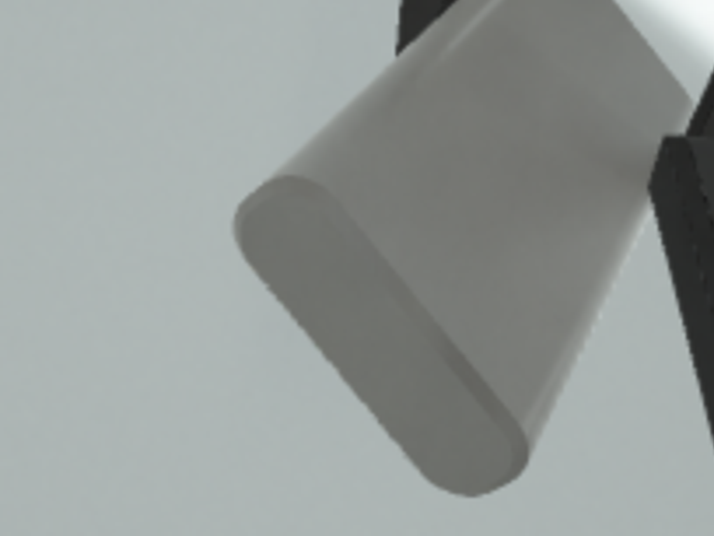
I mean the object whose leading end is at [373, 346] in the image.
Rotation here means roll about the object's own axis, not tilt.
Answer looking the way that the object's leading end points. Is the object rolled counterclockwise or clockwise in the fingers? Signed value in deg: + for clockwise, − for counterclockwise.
-32
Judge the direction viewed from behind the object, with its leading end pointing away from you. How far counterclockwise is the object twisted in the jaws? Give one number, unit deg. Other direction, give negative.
32
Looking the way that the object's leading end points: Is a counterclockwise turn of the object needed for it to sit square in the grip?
No
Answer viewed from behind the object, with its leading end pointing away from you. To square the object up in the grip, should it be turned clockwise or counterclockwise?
Clockwise
